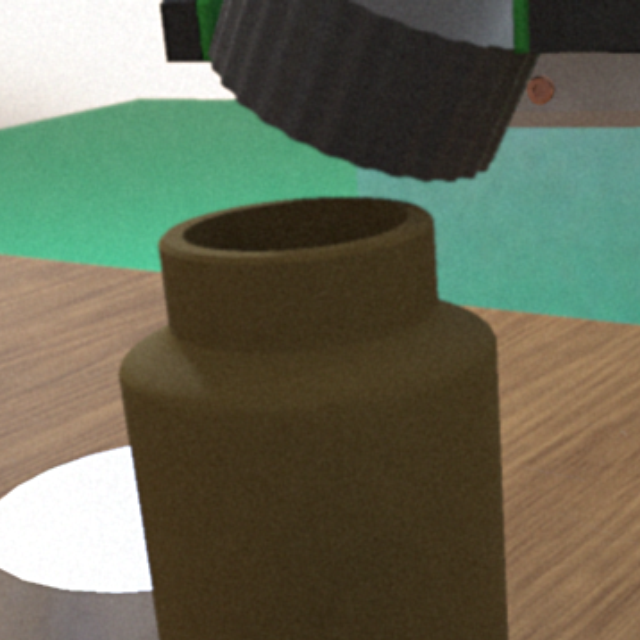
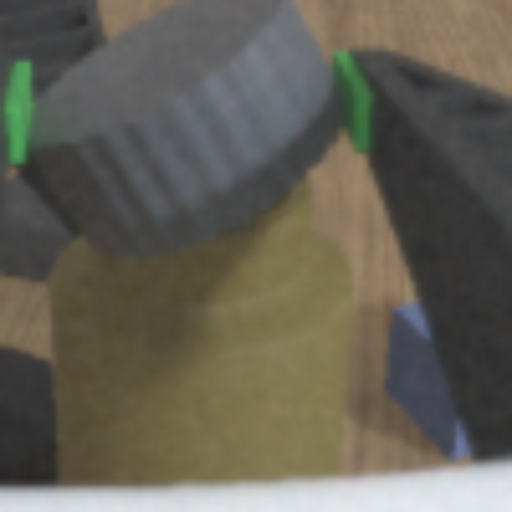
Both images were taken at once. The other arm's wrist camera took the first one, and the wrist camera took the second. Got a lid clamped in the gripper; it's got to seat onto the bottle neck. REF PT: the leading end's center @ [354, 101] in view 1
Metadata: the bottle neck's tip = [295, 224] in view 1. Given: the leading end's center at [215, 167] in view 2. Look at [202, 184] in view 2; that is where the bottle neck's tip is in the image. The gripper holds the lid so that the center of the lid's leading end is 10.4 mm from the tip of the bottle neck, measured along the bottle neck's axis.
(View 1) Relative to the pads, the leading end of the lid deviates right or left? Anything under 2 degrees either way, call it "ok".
left
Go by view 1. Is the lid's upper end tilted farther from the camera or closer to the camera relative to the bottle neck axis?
closer
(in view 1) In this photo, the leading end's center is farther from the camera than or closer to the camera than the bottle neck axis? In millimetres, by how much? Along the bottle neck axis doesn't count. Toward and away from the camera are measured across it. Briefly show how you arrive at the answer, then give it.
View 1: leading end at [354, 101], bottle neck at [295, 224]
View 2: leading end at [215, 167], bottle neck at [202, 184]
Let g be the gap along the axis, d the offset away from view 1's camera, and s the offset to the right in view 1
s ≈ 7.8 mm
In view 1 it looks 13.2 mm out along the axis: 0.98 g + 0.2 d - 0.01 s = 13.2
In view 2 it looks 2.0 mm out along the axis: 0.9 g - 0.36 d - 0.23 s = 2.0
Solving: g = 10.4 mm, d = 15.5 mm
Answer: 15.5 mm farther
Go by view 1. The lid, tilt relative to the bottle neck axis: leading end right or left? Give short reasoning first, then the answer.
Leading end at [354, 101]
10 mm back along its center line: [384, 20]
If it were straight, that would be at [347, 10]
The difference has a component of 35.3 px right
At about 8.86 px/mm, that's 35.3 / 8.86 = 4.0 mm
Its upper end leans asin(4.0 / 10) = 24° that way, so its leading end points left
Answer: left
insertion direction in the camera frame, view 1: [0.08, 0.91, 0.41]
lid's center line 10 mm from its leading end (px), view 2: [175, 99]
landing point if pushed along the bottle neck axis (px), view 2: [215, 243]
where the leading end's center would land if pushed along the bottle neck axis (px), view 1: [361, 191]
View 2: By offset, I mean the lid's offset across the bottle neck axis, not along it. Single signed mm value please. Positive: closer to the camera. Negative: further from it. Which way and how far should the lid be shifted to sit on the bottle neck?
-17.0
